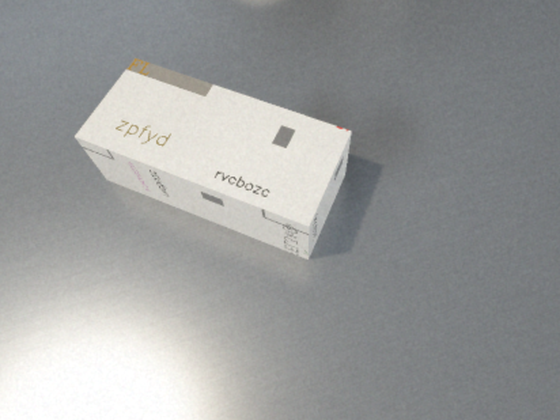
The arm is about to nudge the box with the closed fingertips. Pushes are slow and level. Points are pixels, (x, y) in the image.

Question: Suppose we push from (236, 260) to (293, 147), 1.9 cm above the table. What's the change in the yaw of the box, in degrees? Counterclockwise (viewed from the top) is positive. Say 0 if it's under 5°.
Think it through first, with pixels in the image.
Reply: In the image, it goes mostly up.
The center of mass is at (220, 157). Projected to the push's height, it's at (221, 161).
The push's line passes right of the center of mass.
Pushing up, right of the center of mass, turns it counterclockwise.
Answer: 43
